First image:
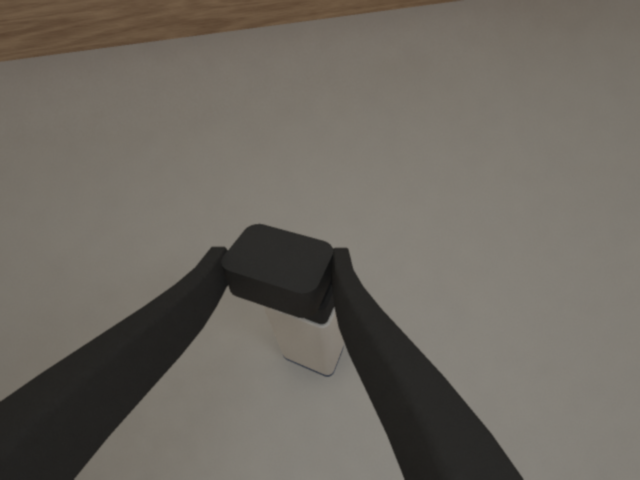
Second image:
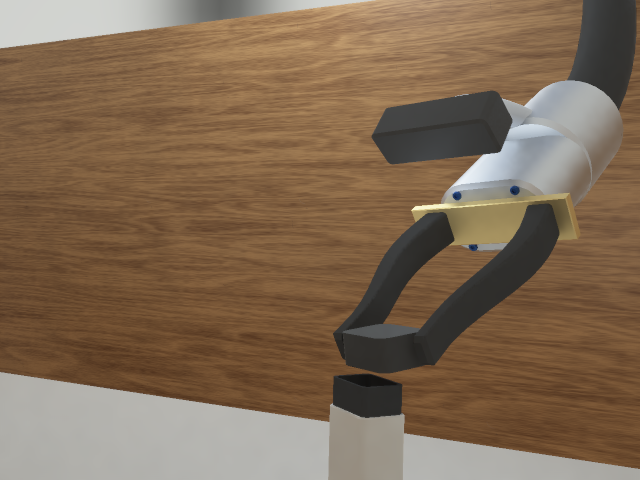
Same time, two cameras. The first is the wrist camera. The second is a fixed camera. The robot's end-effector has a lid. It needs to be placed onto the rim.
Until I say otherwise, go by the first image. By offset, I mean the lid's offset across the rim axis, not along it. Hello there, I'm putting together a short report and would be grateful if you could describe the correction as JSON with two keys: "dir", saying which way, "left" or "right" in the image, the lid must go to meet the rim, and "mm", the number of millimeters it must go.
{"dir": "right", "mm": 7}
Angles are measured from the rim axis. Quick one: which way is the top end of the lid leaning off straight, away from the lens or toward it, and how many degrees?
Away from the lens, 5.0°
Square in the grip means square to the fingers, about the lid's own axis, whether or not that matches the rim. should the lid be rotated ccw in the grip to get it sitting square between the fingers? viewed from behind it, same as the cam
yes
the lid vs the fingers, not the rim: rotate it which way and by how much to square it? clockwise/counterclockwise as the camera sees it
counterclockwise, 20.7°
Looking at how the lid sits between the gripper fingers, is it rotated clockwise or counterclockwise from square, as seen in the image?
Clockwise
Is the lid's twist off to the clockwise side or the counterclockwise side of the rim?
counterclockwise
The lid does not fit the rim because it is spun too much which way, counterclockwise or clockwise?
counterclockwise
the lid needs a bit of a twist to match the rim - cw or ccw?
cw
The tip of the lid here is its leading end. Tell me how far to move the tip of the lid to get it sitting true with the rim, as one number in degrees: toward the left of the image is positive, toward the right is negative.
-5.5°
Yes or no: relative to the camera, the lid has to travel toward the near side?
No
